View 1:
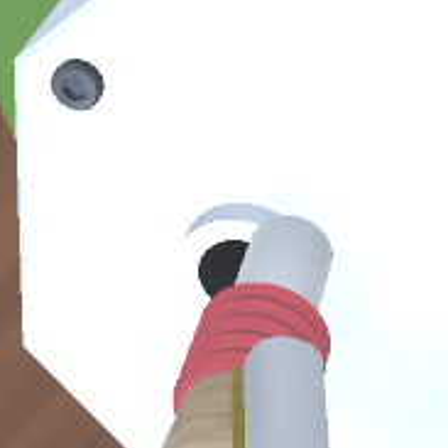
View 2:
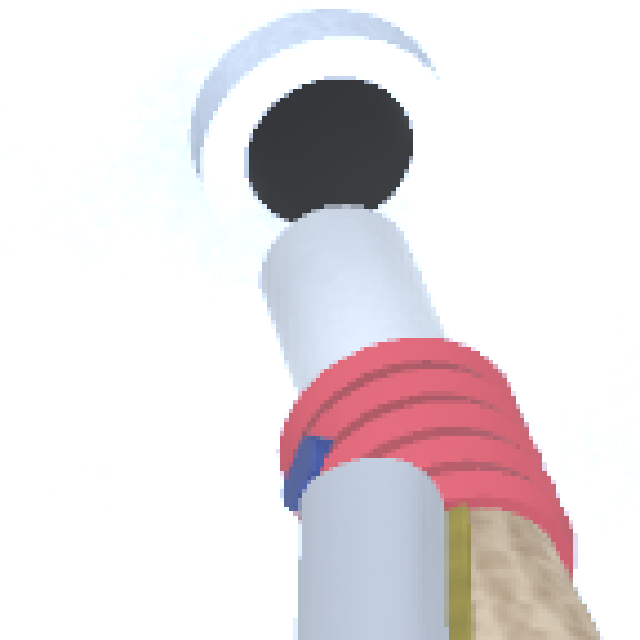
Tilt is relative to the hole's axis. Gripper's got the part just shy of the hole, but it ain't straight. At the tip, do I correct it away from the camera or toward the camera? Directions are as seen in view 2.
Away
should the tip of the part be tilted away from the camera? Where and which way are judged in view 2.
yes
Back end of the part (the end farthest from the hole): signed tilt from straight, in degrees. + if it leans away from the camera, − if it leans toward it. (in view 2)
2°
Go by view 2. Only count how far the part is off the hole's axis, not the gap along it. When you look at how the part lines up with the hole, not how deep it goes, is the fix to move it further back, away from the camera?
No
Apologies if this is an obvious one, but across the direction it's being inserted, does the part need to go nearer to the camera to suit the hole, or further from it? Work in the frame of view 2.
nearer
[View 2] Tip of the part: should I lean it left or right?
Left.
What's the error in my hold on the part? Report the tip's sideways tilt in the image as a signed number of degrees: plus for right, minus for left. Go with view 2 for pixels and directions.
2°
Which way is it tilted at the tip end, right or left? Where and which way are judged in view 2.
right
